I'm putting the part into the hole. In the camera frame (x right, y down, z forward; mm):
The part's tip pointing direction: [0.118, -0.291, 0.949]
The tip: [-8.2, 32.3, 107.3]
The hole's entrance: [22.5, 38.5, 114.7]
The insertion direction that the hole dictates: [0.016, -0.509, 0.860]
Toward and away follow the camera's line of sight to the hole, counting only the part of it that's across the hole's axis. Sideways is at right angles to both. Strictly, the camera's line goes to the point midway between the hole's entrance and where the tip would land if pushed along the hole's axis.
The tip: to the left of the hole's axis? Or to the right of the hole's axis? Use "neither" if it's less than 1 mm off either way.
left
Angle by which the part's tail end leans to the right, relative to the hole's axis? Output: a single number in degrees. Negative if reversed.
-5.0
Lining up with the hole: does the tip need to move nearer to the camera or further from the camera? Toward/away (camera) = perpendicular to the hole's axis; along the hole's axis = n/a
further
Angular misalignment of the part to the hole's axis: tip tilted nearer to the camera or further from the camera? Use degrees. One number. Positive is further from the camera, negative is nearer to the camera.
13.9
